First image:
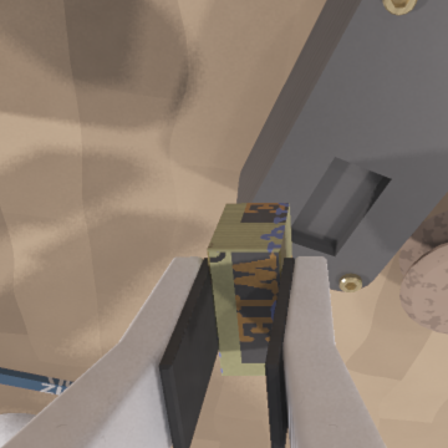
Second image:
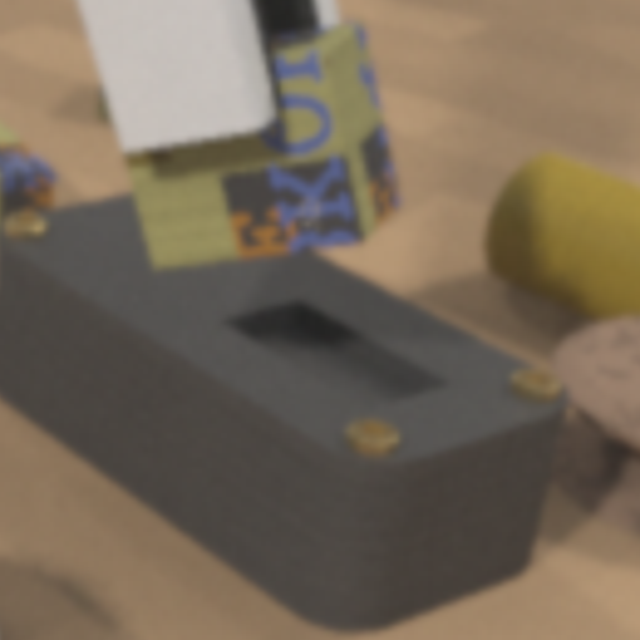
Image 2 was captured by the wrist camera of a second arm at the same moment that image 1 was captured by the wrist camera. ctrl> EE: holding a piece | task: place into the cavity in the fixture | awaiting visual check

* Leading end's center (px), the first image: (262, 262)
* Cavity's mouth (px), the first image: (335, 210)
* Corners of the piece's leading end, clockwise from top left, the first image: (226, 202), (289, 202), (295, 316), (237, 316)
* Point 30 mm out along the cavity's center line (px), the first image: (337, 310)
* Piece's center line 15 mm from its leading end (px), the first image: (254, 297)
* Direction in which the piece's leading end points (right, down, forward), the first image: [0.00, -0.49, 0.87]
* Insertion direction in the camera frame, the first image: [-0.02, -0.77, 0.63]
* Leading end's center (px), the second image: (276, 239)
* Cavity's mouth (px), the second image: (332, 351)
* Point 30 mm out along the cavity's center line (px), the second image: (368, 129)
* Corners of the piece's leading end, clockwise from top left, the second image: (154, 270), (196, 234), (402, 206), (366, 244)
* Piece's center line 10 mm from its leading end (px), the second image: (257, 158)
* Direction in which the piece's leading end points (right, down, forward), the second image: [0.28, 0.88, 0.37]
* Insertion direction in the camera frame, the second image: [-0.05, 0.85, 0.53]
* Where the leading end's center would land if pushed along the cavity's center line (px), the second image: (256, 388)
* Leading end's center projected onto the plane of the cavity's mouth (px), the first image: (266, 198)
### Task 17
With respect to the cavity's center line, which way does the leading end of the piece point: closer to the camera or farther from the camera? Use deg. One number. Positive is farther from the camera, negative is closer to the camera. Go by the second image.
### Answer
-5
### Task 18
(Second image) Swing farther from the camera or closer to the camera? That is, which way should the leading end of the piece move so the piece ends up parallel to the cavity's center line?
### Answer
Farther
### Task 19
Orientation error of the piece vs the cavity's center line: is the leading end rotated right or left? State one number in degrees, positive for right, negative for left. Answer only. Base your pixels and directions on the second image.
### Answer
21
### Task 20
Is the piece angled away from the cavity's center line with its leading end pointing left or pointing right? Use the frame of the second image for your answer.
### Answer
Right
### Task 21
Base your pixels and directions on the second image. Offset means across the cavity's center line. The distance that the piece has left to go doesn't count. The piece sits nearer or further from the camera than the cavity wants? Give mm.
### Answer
Nearer, 13.7 mm.
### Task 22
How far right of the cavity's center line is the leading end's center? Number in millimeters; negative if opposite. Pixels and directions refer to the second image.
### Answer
-8.8
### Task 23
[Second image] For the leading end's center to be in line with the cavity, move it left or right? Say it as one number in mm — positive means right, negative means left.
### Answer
8.8
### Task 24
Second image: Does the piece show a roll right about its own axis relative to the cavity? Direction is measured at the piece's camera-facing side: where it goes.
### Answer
Yes
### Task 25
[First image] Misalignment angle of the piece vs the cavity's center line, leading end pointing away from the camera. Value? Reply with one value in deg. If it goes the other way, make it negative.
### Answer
21
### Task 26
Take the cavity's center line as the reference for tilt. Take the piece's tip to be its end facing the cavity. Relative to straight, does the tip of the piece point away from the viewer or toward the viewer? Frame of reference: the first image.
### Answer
away
